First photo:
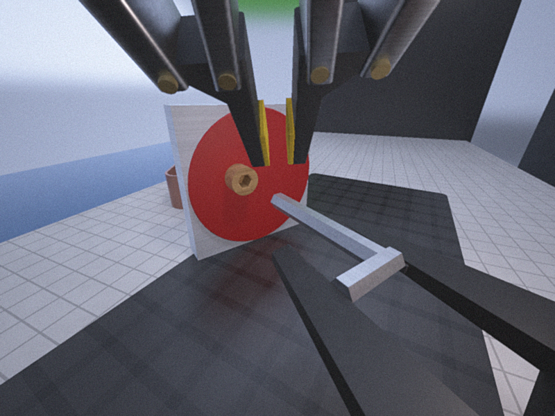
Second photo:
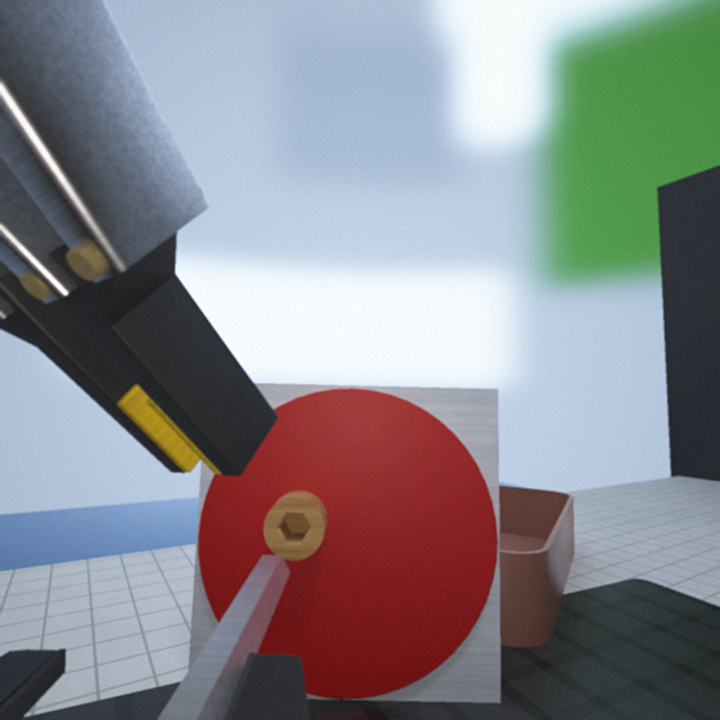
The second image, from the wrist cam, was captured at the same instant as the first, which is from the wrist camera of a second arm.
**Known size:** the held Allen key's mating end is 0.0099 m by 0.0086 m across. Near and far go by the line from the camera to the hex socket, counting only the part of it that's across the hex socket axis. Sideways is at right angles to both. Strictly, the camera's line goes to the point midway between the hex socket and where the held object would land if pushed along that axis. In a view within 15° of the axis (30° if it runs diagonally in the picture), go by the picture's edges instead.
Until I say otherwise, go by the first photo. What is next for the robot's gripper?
It's lined up and straight, so guide it straight in.
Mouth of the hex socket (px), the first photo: [245, 181]
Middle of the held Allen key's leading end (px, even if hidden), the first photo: [276, 199]
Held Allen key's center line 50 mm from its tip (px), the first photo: [339, 236]
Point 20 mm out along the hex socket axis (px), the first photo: [259, 189]
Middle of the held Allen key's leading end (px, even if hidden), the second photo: [271, 571]
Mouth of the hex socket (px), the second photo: [294, 528]
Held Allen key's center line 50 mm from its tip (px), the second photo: [208, 691]
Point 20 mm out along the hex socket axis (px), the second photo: [284, 546]
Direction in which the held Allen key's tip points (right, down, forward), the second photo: [-0.01, 0.11, 0.99]
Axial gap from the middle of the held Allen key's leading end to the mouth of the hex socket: 41 mm
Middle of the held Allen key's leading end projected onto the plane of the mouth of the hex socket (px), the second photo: [294, 528]
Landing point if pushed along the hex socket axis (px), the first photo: [245, 181]
